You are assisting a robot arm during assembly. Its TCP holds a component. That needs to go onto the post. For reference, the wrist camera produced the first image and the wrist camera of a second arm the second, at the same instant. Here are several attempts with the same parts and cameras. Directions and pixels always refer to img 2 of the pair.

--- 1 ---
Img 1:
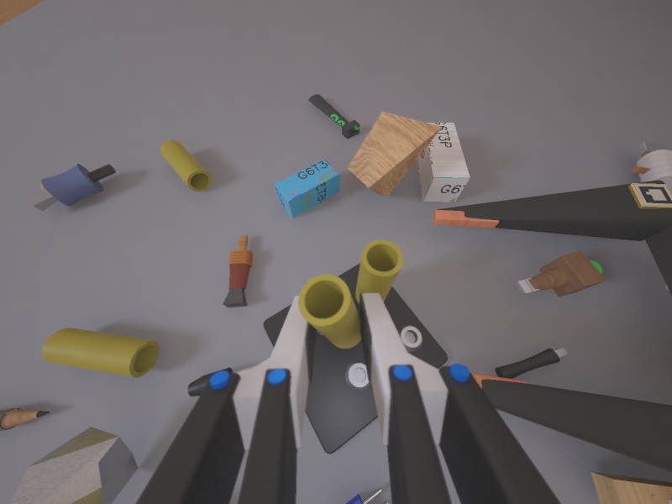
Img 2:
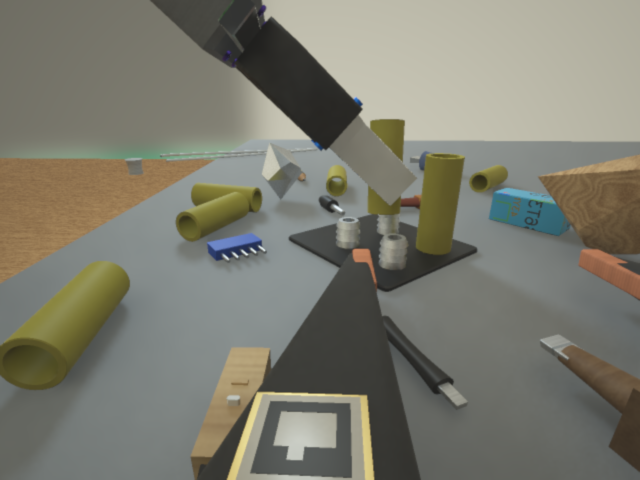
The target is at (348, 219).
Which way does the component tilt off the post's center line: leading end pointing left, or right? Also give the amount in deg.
1° right

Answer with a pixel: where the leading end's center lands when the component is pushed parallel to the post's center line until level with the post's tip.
(383, 215)

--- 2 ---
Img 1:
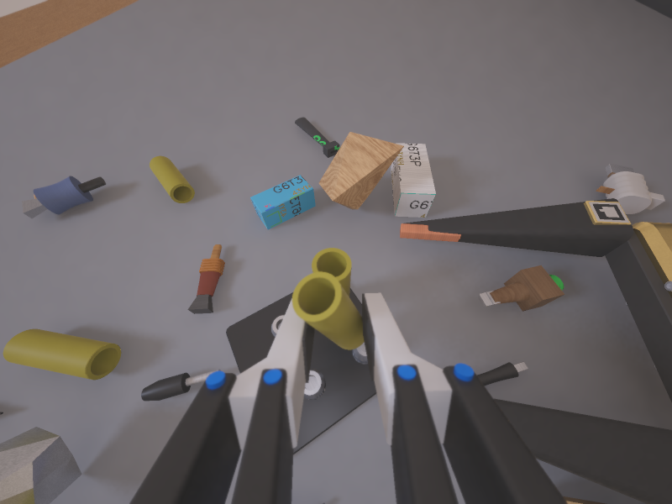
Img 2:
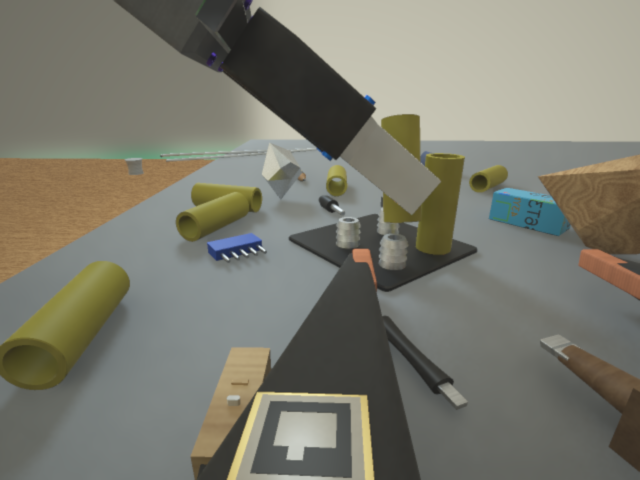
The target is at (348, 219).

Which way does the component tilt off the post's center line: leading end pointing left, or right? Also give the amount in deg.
5° right

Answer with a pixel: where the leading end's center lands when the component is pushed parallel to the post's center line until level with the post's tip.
(401, 230)

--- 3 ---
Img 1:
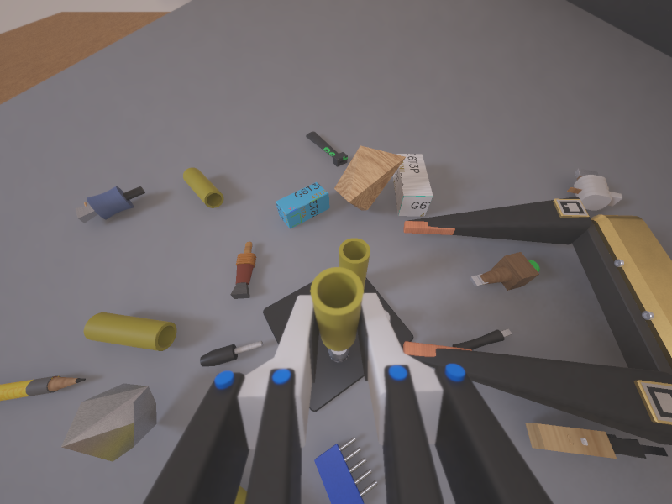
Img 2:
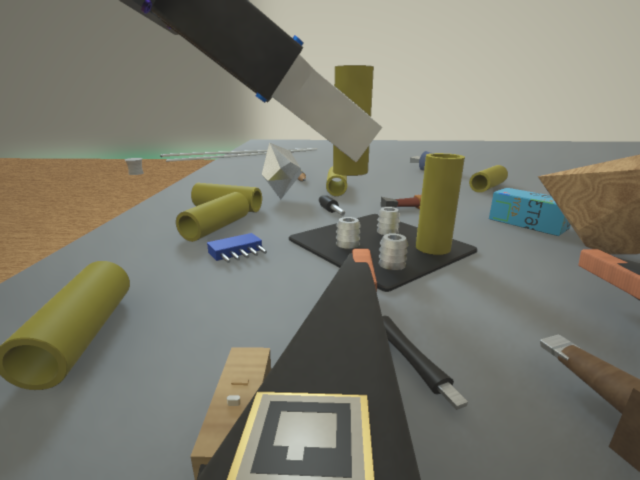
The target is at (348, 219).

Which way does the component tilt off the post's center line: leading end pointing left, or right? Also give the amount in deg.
0°

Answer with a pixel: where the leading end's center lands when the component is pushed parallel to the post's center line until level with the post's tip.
(348, 219)

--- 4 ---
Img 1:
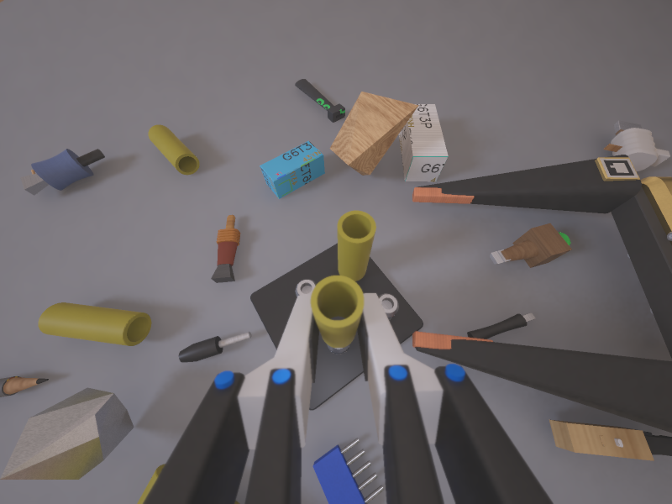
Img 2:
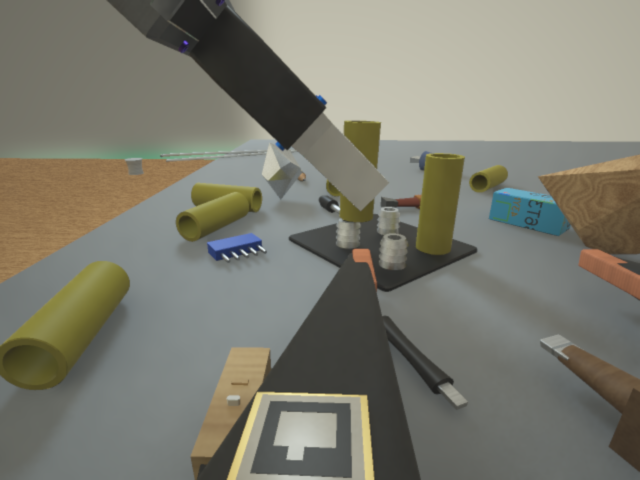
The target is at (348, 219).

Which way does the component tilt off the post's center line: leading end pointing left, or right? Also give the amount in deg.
1° left

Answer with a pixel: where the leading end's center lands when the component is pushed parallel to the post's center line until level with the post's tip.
(355, 219)
